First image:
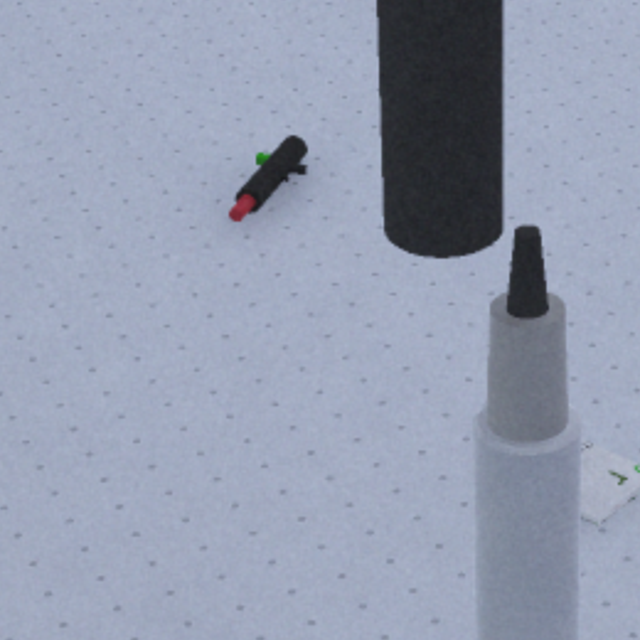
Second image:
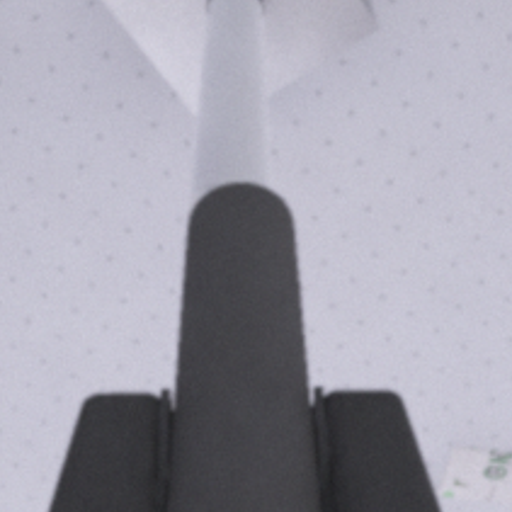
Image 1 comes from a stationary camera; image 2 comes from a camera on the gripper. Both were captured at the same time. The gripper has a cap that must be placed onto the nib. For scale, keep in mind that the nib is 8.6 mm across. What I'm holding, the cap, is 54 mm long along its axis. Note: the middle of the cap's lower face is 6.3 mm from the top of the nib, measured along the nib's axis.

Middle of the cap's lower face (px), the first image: [444, 229]
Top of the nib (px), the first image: [527, 231]
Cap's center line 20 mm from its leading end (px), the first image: [440, 35]
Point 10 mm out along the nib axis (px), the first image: [527, 141]
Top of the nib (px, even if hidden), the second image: [229, 306]
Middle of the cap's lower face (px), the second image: [241, 228]
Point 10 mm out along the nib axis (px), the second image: [229, 354]
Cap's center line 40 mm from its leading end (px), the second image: [243, 474]
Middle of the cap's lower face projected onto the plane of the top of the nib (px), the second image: [240, 202]
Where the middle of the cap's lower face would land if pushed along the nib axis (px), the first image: [445, 287]
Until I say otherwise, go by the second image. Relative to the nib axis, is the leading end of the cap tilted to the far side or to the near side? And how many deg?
0 degrees
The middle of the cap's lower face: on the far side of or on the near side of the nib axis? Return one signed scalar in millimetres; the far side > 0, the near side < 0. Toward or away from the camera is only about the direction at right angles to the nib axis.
-13.4
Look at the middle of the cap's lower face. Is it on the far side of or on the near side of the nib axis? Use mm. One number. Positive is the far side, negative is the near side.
-13.4
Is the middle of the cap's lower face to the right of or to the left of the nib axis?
Right
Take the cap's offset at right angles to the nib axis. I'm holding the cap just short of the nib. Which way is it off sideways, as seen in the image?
Right.
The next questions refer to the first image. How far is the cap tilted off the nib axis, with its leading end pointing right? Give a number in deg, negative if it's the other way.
0
